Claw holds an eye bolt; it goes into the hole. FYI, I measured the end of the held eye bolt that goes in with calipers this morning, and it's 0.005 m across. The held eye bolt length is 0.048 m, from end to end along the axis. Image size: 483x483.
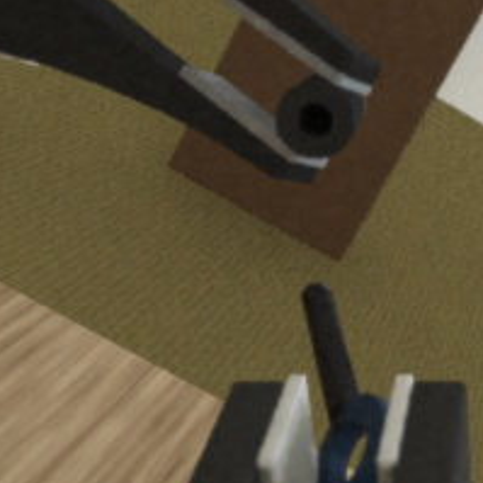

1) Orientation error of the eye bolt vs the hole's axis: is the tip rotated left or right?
left
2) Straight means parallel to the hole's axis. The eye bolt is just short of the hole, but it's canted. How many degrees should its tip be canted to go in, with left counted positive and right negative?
-12.4°
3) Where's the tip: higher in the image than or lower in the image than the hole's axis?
lower
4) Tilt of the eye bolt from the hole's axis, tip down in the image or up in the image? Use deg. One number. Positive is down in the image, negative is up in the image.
-15.9
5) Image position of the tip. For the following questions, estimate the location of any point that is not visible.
(316, 294)
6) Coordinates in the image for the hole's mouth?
(315, 120)
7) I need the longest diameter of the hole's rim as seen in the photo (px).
36
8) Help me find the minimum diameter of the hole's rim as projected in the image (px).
35
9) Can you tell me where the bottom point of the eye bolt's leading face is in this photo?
(316, 307)
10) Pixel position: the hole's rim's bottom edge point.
(315, 138)
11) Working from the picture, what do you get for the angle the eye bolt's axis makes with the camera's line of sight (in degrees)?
32.4
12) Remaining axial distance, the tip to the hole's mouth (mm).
Can't tell exactly when looking along the axis: about 0 to 16 mm. A look from the side would settle it.
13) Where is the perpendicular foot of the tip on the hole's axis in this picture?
(305, 130)
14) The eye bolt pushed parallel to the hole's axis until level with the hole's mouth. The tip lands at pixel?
(325, 271)
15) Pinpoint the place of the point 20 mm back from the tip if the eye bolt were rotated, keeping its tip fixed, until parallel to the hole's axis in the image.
(301, 333)
